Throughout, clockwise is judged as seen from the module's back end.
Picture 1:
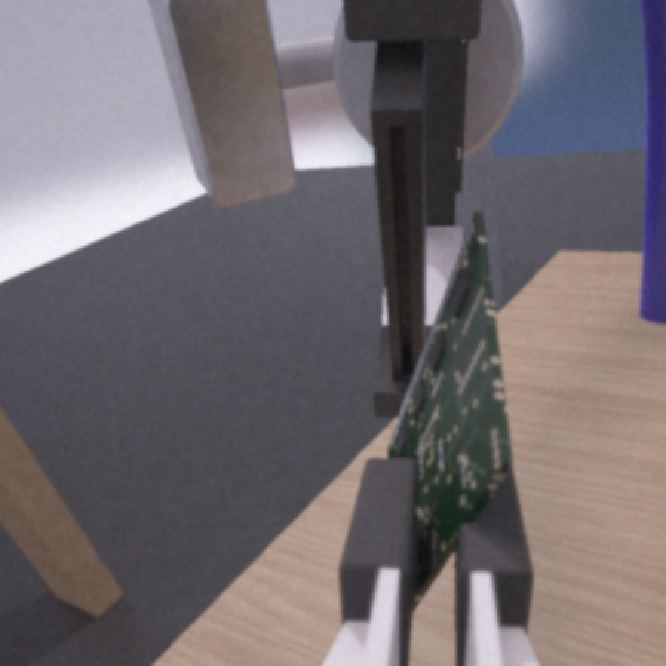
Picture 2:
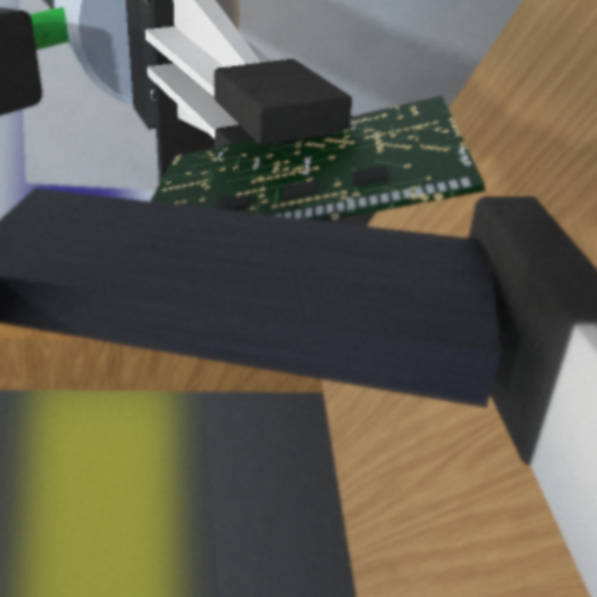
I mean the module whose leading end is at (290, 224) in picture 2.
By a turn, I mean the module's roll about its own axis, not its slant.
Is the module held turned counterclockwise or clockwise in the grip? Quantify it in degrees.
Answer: clockwise, 16°

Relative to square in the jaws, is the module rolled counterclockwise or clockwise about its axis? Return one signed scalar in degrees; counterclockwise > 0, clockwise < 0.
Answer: -16

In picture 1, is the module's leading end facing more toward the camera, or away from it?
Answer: away
